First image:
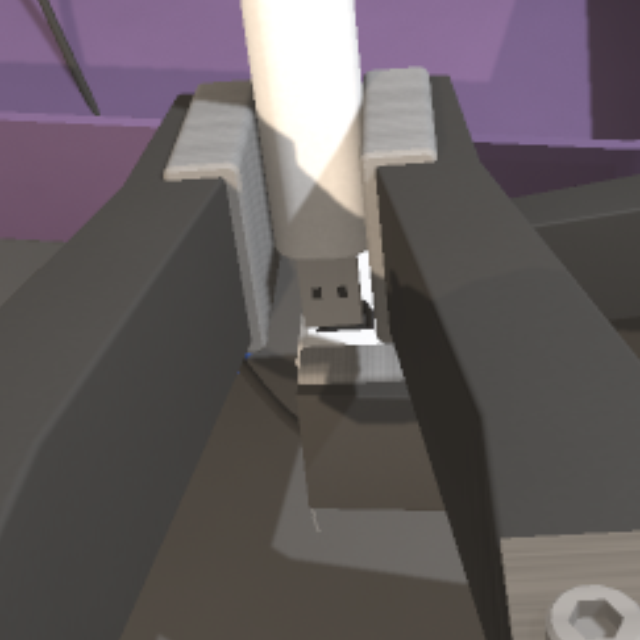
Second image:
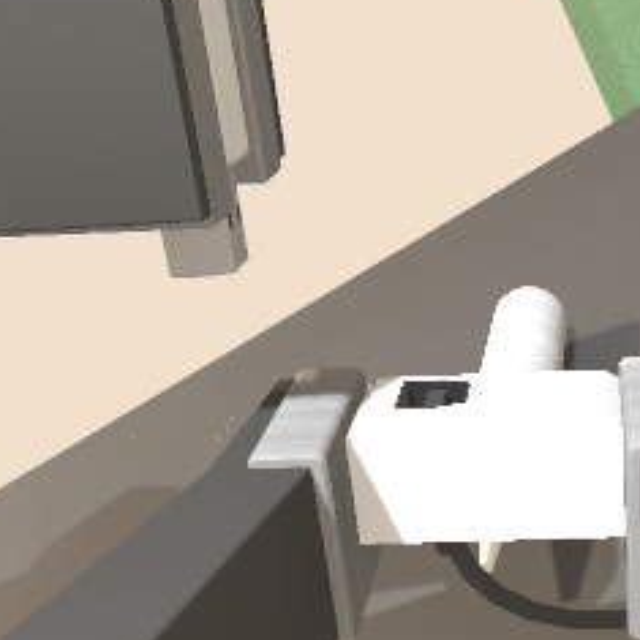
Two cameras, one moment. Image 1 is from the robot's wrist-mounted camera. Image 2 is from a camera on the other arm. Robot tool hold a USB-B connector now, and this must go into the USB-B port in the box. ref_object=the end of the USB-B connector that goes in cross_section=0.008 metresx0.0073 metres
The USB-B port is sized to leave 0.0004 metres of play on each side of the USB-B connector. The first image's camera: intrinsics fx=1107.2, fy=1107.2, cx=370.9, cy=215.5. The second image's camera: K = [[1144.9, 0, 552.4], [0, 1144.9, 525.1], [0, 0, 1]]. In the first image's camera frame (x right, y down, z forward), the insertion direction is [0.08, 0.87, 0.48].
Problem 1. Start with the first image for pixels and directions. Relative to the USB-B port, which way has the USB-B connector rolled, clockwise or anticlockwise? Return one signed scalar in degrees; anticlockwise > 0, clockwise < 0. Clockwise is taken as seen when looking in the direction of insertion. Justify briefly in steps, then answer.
Across its tip, its midline runs from (306, 314) to (362, 310)
Matched to the USB-B port, that would run from (306, 314) to (362, 310)
So it's rolled about 0°
So: 0
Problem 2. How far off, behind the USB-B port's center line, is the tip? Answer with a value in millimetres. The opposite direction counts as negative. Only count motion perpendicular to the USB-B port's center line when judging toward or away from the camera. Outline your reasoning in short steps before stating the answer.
The first image: tip at (334, 312), USB-B port at (345, 315)
The second image: tip at (212, 267), USB-B port at (433, 393)
Let g be the gap along the axis, d the offset away from the first image's camera, and s the offset to the right in the first image
s ≈ -1.7 mm
In the first image it looks 0.7 mm out along the axis: 0.83 g + 0.55 d = 0.7
In the second image it looks -24.1 mm across the axis (right is positive): 1.0 d - 0.05 s = -24.1
Solving: g = 16.9 mm, d = -24.2 mm
So: -24.2
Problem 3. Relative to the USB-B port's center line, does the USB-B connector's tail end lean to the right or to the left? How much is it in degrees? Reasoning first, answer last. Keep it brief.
Tip at (334, 312)
30 mm back along its center line: (311, 118)
If it were straight, that would be at (311, 118)
The difference has a component of 0.0 px to the left
At about 7.75 px/mm, that's 0.0 / 7.75 = 0.0 mm
Its tail end leans asin(0.0 / 30) = 0° that way
So: 0°
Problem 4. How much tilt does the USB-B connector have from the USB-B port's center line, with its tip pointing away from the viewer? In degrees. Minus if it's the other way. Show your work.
If it were straight, the USB-B connector would be seen about 57° from end-on
It's seen about 57° from end-on
Its tail end leans 57 - 57 = 0°
So: 0
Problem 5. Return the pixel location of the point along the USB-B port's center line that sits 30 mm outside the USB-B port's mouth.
(327, 155)
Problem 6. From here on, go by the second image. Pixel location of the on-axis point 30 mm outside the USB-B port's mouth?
(407, 140)
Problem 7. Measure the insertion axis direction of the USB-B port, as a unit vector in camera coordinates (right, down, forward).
[0.05, 0.88, 0.47]
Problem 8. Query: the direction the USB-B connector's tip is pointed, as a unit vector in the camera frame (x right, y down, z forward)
[0.05, 0.88, 0.47]
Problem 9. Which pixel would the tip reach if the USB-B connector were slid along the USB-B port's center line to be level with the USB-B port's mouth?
(237, 402)
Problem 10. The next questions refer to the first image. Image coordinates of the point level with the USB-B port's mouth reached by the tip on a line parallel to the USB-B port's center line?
(345, 406)
